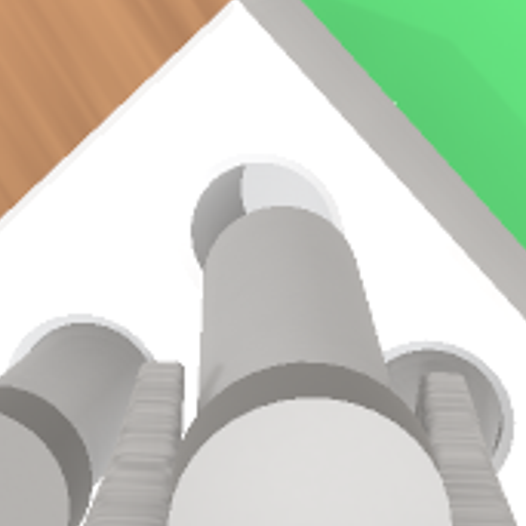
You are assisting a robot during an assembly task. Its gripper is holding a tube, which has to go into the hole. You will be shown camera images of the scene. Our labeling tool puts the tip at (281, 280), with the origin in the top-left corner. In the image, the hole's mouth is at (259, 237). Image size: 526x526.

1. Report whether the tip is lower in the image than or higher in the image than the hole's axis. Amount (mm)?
0 mm
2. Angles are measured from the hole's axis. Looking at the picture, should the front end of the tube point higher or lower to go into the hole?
lower
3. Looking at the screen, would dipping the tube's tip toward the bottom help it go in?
Yes
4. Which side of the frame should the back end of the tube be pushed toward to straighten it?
Left
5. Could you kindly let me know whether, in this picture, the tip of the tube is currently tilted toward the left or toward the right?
The tip is tilted toward the left.
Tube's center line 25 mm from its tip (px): (288, 341)
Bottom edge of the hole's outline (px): (260, 308)
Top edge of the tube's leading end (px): (280, 211)
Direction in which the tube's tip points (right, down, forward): [-0.07, -0.24, 0.97]
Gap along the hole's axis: 26 mm
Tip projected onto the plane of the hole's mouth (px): (318, 235)
